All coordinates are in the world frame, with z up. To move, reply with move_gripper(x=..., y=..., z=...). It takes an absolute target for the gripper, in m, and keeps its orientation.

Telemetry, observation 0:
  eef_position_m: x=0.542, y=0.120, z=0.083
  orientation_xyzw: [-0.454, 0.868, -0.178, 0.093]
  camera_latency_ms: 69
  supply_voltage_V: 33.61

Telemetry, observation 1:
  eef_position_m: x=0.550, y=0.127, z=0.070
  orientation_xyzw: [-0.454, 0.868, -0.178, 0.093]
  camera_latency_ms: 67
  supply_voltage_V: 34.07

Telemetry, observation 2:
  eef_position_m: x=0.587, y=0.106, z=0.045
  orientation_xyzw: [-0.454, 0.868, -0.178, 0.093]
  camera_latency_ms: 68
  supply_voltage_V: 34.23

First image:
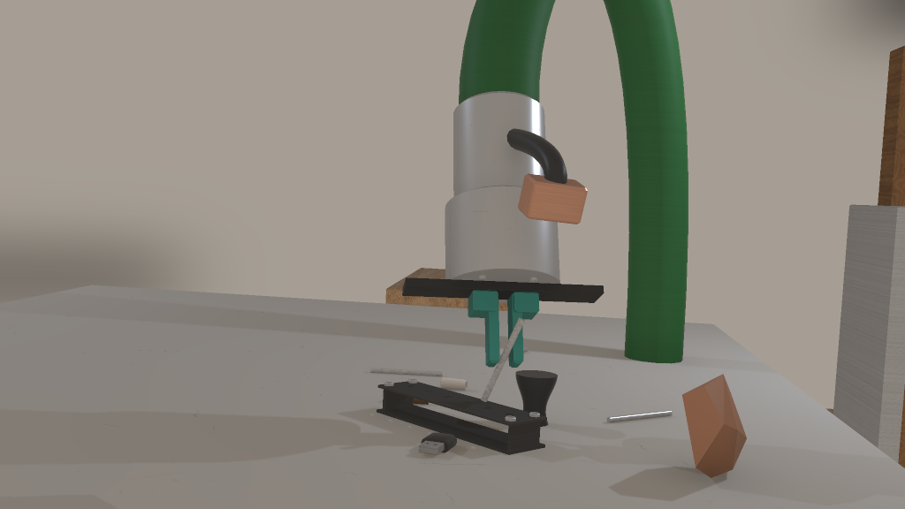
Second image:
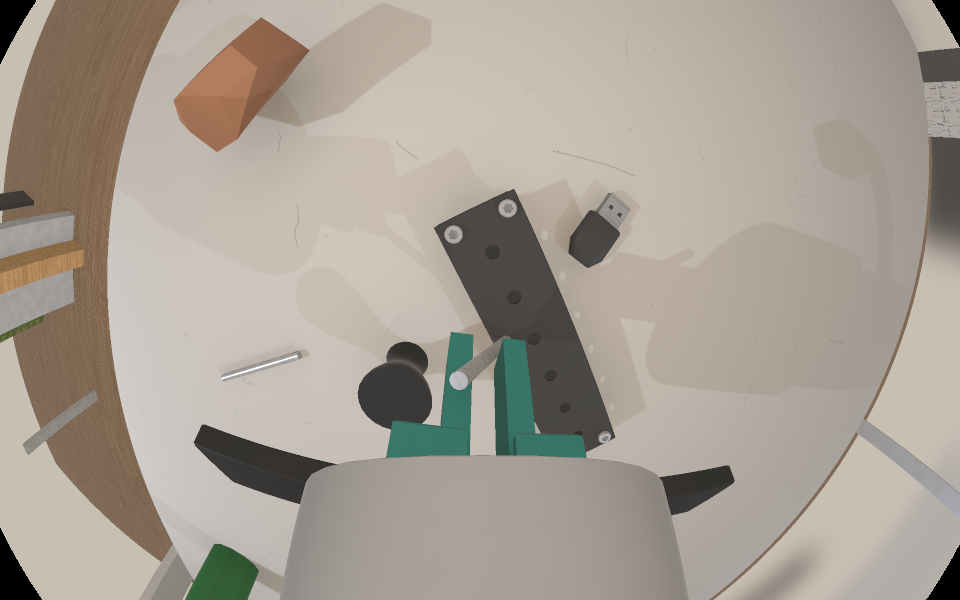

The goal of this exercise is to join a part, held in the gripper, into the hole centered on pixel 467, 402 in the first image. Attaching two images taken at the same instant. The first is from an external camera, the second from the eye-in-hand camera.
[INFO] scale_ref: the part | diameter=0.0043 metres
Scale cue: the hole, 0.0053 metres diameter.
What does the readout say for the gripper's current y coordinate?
0.106

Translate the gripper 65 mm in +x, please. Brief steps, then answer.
Now at x=0.587, y=0.106, z=0.045
Move by x=0.065, y=0.000, z=0.000
x: 0.587 + 0.065 = 0.652
y: 0.106 + 0.000 = 0.106
z: 0.045 + 0.000 = 0.045
So: move_gripper(x=0.652, y=0.106, z=0.045)
